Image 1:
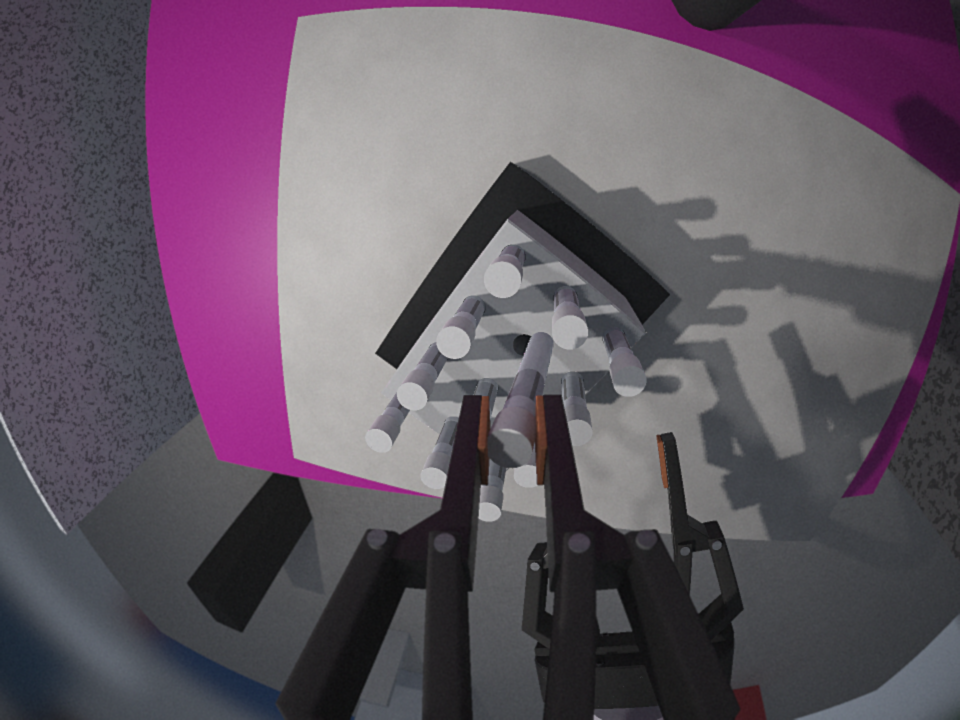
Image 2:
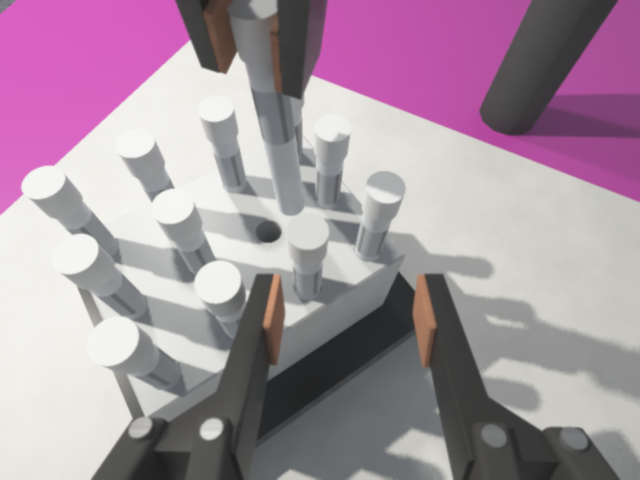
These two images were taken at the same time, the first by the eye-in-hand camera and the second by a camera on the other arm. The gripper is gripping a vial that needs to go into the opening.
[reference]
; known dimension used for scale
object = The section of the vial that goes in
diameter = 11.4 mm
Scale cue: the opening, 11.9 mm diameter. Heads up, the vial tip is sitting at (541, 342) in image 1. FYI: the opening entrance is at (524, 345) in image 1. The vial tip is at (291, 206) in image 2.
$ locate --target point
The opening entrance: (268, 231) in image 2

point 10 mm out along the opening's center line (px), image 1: (523, 353)
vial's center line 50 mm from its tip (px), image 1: (526, 392)
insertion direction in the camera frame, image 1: [0.15, -0.41, 0.90]
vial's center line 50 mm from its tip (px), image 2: (274, 115)
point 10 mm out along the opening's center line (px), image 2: (266, 220)
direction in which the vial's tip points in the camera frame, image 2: [0.05, 0.52, 0.85]
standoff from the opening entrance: 14 mm
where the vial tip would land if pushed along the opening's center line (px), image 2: (292, 223)
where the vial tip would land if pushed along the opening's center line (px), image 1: (542, 331)
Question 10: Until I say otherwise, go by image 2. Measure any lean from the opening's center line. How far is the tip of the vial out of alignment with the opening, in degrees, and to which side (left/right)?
4 degrees, right
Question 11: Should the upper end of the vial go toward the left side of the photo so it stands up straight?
No
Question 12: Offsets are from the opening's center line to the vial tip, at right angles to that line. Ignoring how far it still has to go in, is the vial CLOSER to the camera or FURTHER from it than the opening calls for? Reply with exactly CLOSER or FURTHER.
FURTHER
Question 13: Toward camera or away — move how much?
3 mm toward the camera.
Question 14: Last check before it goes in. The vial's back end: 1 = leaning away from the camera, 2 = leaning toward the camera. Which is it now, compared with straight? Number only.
1
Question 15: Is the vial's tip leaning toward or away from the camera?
It's leaning toward the camera.
